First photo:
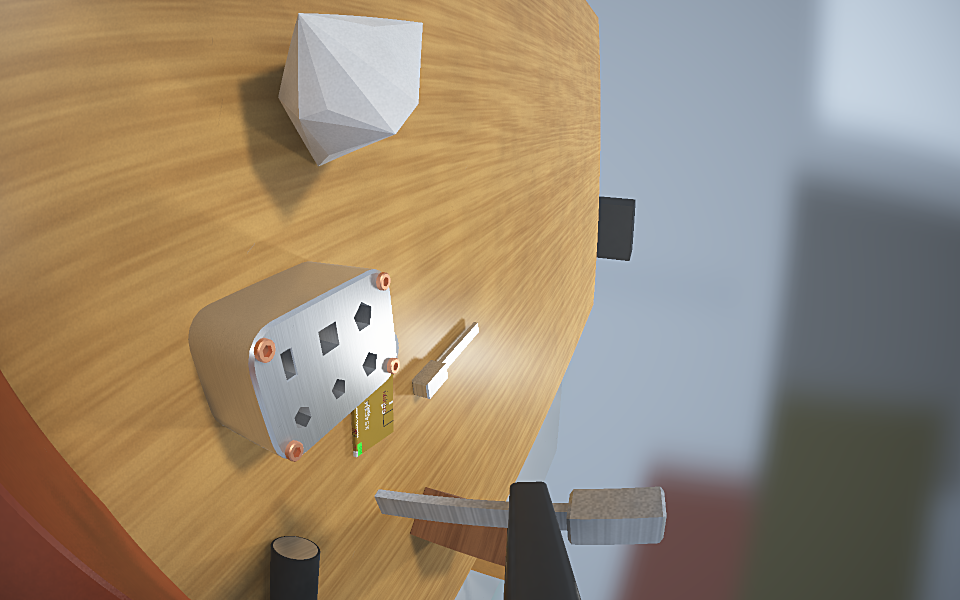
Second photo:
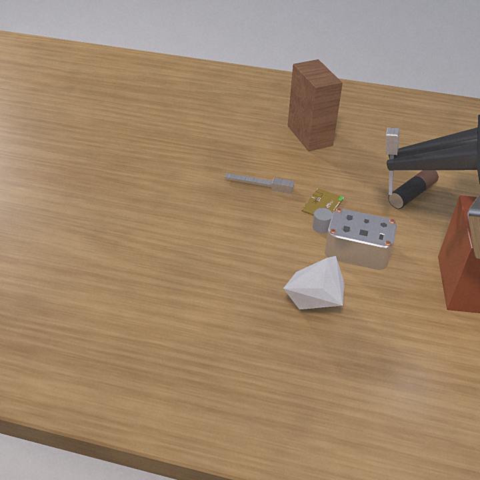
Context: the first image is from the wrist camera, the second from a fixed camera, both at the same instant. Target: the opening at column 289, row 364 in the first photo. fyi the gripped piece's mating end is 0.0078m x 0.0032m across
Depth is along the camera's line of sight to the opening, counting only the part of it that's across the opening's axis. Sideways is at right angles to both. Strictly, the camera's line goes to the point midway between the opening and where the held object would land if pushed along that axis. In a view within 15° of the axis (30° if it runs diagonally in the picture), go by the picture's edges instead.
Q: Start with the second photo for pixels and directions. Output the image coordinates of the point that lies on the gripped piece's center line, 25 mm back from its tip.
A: (391, 174)
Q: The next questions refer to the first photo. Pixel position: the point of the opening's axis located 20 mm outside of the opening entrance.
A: (342, 381)
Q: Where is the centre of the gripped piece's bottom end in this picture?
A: (379, 501)
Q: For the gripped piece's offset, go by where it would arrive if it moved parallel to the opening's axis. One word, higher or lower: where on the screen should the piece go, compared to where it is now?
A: higher
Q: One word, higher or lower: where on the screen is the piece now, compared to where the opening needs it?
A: lower
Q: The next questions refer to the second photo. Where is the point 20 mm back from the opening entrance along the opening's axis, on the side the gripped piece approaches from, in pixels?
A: (385, 221)
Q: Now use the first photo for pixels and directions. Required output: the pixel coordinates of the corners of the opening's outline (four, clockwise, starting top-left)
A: (281, 354), (290, 348), (297, 374), (287, 380)
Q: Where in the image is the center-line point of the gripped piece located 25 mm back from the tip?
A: (456, 511)
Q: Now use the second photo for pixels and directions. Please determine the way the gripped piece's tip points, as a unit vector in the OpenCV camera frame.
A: [0.17, 0.64, 0.75]
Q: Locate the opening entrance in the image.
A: (381, 236)
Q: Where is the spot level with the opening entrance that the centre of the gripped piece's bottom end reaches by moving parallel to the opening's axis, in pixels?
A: (386, 209)
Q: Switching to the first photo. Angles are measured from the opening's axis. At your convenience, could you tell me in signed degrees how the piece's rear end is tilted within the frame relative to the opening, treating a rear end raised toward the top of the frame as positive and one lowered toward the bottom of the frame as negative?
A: +12.3°
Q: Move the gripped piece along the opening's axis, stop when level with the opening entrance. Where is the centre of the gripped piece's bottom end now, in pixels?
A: (322, 476)
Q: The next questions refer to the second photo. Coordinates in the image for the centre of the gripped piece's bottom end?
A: (390, 192)
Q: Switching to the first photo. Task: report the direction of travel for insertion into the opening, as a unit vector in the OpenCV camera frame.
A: [-0.92, -0.12, 0.37]
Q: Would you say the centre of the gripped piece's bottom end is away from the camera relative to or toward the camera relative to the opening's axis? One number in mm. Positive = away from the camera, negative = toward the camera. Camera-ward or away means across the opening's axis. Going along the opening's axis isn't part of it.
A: 33.1
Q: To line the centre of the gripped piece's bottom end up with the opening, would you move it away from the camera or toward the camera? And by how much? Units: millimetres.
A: 33.1 mm toward
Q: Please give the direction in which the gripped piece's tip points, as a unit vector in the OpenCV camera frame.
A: [-0.96, 0.07, 0.29]
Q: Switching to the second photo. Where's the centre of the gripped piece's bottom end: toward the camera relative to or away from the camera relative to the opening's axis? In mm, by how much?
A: 43.3 mm away
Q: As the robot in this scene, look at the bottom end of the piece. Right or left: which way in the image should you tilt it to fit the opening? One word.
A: left
